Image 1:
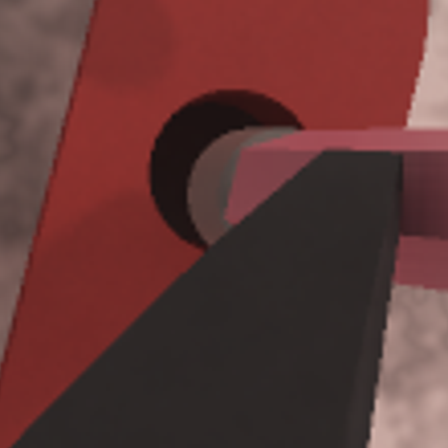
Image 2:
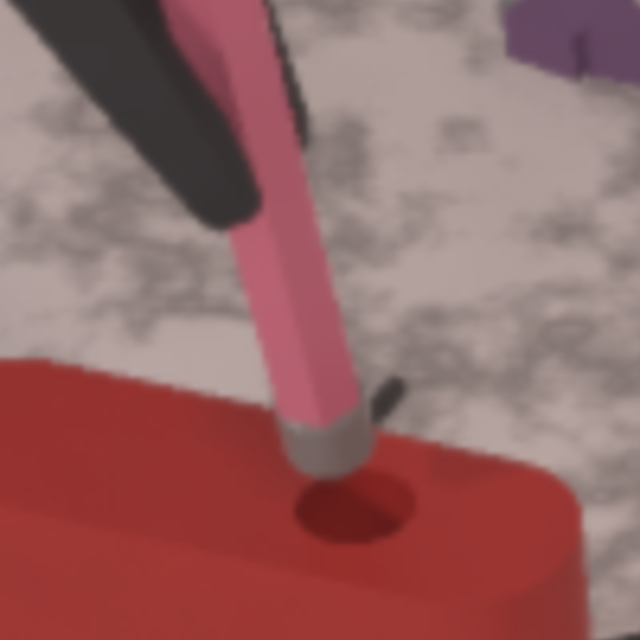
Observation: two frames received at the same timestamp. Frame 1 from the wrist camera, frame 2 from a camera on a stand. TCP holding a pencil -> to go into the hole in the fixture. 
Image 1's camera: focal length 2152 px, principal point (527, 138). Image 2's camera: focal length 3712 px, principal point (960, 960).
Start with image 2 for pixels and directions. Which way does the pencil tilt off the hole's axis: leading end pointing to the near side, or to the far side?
far side
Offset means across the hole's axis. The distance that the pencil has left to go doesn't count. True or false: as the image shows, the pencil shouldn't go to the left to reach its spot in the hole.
True
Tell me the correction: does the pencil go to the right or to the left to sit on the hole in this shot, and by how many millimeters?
To the right, 1.8 millimeters
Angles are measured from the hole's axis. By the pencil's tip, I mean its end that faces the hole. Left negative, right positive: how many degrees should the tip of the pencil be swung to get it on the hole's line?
-4.5°
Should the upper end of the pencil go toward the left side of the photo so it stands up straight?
No
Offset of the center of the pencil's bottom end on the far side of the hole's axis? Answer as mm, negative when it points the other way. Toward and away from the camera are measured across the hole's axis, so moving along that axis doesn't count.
0.0
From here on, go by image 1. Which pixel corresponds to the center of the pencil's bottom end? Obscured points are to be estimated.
(247, 194)
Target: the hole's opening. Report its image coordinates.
(233, 172)
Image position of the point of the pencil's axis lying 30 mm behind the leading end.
(389, 204)
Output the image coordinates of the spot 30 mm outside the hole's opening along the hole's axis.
(262, 171)
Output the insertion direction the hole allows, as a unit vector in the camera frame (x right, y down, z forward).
[-0.20, 0.02, 0.98]
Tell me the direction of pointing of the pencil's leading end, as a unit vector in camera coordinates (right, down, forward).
[-0.43, 0.00, 0.90]
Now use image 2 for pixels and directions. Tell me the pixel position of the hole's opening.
(355, 506)
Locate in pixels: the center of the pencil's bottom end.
(331, 446)
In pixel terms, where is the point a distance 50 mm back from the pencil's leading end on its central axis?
(250, 140)
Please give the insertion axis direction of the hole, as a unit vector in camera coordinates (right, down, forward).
[-0.01, 0.70, 0.71]
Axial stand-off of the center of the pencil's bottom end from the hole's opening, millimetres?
8.8 mm
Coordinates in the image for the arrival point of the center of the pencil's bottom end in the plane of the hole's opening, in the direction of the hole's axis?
(340, 508)
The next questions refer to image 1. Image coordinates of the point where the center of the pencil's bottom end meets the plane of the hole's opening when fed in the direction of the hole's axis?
(239, 193)
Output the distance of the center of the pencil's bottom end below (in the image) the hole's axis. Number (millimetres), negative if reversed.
+1.7
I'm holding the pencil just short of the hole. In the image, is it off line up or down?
down
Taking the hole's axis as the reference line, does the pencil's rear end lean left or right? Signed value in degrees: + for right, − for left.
+14.2
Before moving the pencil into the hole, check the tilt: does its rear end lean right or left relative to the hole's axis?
right
